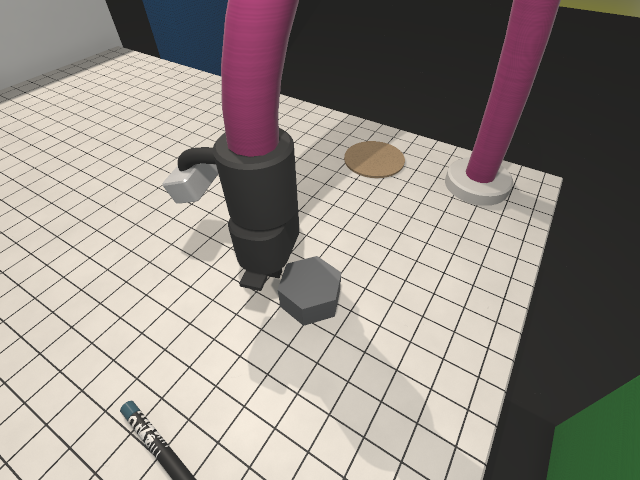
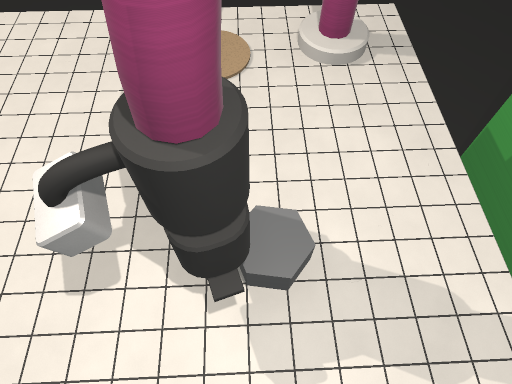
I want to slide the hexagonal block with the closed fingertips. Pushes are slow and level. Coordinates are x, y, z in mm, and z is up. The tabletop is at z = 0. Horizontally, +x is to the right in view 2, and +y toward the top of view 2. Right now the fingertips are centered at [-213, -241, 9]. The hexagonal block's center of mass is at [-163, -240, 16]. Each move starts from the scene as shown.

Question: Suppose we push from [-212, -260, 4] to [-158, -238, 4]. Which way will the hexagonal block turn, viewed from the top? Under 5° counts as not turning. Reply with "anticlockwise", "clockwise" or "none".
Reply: none

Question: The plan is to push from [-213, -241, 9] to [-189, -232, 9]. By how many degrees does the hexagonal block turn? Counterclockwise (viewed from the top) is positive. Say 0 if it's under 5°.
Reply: -9

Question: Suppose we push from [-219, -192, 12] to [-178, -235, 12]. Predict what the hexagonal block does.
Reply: It slides, and turns counterclockwise by about 10° (seen from above).

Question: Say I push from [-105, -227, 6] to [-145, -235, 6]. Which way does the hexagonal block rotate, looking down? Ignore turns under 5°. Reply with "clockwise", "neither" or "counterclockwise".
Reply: neither

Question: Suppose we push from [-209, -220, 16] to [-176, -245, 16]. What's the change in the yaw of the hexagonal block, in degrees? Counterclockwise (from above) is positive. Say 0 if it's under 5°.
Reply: 22

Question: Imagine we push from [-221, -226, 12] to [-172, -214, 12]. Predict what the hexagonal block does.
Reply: It slides, and turns clockwise by about 25° (seen from above).
